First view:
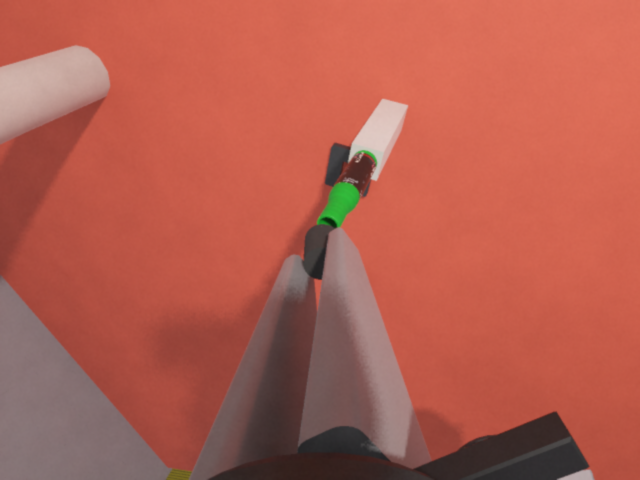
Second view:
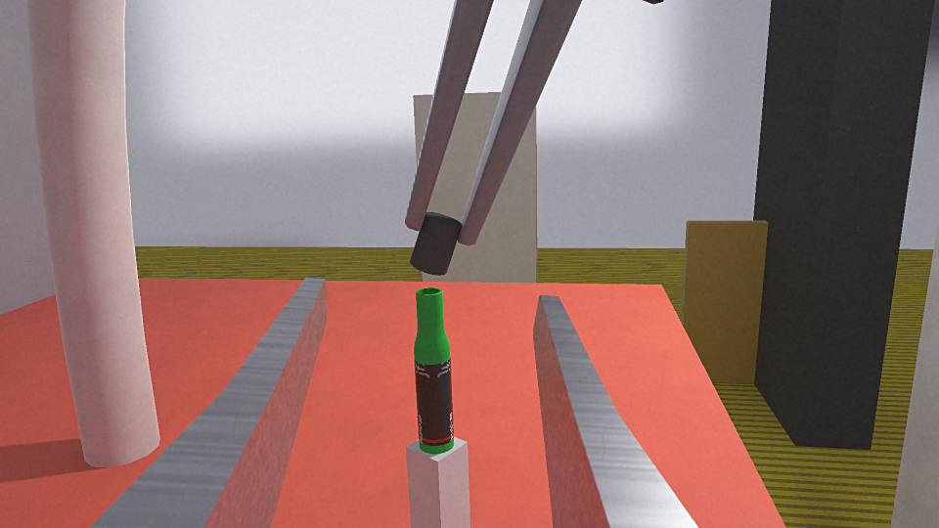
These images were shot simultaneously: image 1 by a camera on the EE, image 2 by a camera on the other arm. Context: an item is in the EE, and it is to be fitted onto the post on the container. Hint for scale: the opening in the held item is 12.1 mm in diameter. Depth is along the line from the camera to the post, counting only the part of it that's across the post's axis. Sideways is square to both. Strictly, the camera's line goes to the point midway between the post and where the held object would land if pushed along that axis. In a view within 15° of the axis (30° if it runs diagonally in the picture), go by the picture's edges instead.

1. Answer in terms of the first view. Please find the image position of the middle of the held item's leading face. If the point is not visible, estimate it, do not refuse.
x=322, y=239

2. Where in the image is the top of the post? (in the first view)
x=327, y=225

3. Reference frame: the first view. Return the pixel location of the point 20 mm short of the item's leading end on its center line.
x=322, y=261

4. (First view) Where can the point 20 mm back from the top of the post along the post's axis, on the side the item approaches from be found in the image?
x=314, y=249

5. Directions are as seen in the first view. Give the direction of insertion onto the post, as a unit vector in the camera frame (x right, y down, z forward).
[0.32, -0.55, 0.77]

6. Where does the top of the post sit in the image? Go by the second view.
x=429, y=291

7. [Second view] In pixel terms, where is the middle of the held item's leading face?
x=428, y=267

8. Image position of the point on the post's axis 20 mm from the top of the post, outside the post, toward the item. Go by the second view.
x=426, y=245

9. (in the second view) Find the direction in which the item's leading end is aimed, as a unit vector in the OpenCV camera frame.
[-0.31, 0.91, 0.28]

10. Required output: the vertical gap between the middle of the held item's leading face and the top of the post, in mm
10.8 mm

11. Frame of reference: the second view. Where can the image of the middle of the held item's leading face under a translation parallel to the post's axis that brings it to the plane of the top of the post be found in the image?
x=429, y=291

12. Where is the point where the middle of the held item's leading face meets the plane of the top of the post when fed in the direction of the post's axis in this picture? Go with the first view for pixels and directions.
x=329, y=227

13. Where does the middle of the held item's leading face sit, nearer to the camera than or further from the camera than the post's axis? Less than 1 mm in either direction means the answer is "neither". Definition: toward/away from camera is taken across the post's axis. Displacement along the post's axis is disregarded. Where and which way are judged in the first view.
neither

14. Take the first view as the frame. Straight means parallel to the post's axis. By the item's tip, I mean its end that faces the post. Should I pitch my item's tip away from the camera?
No.

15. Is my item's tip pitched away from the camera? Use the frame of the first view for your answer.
Yes.
